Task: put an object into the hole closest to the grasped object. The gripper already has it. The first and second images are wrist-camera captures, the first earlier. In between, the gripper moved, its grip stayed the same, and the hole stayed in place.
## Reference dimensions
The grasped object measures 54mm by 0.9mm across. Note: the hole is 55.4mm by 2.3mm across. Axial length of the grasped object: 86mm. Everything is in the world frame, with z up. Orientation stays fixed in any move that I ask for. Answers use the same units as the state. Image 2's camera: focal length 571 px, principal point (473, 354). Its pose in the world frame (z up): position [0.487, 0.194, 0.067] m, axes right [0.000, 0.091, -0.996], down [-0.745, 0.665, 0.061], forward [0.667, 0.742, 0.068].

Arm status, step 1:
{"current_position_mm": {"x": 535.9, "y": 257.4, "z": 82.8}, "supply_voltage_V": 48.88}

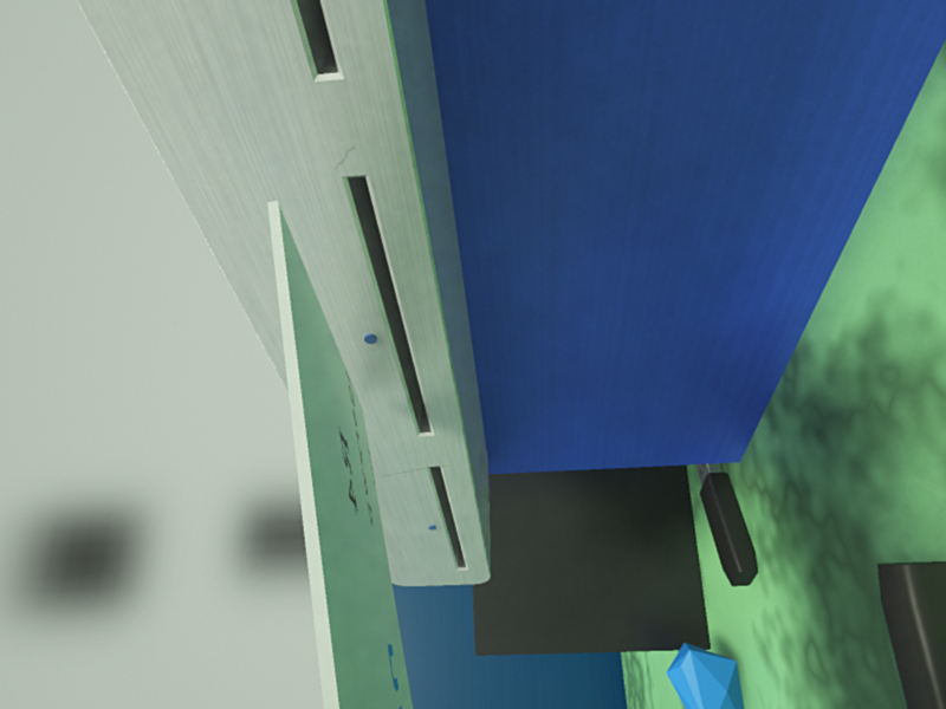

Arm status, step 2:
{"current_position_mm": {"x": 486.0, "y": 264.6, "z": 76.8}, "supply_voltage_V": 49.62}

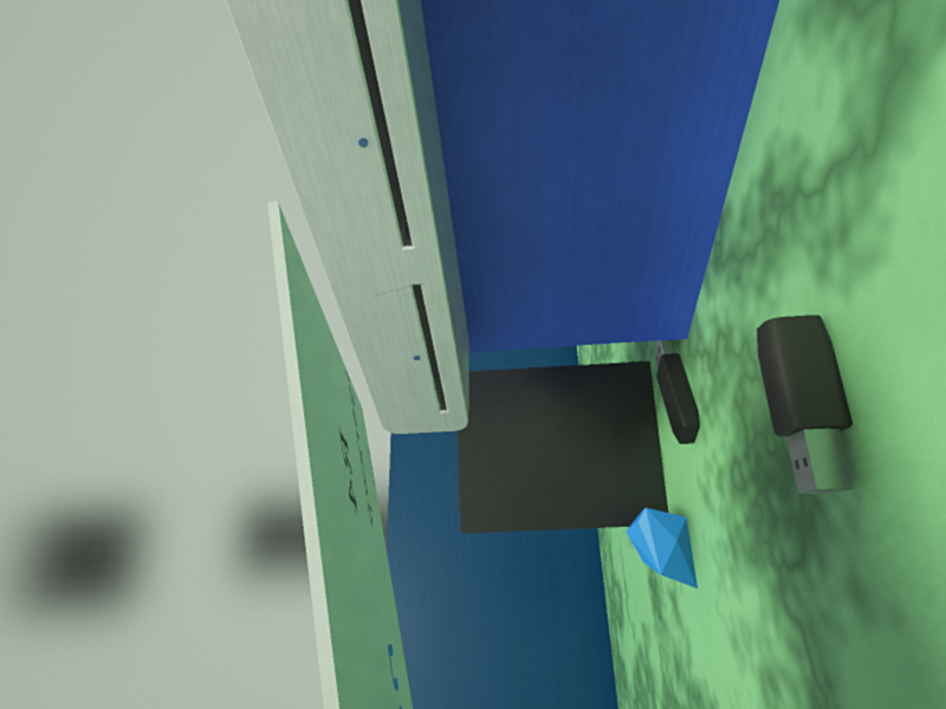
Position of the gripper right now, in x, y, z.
{"x": 486.0, "y": 264.6, "z": 76.8}
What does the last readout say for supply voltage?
49.62 V
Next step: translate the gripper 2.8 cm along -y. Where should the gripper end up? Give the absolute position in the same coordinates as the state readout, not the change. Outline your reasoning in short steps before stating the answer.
Now at {"x": 486.0, "y": 264.6, "z": 76.8}
Move by {"x": 0.0, "y": -28.0, "z": 0.0}
x: 486.0 + 0.0 = 486.0
y: 264.6 - 28.0 = 236.6
z: 76.8 + 0.0 = 76.8
Answer: {"x": 486.0, "y": 236.6, "z": 76.8}
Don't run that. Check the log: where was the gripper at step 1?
{"x": 535.9, "y": 257.4, "z": 82.8}
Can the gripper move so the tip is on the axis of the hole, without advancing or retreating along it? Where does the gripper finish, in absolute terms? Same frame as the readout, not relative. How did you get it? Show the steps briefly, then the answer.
Now at {"x": 486.0, "y": 264.6, "z": 76.8}
Move by {"x": 0.0, "y": 3.8, "z": -0.1}
x: 486.0 + 0.0 = 486.0
y: 264.6 + 3.8 = 268.4
z: 76.8 - 0.1 = 76.7
Answer: {"x": 486.0, "y": 268.4, "z": 76.7}
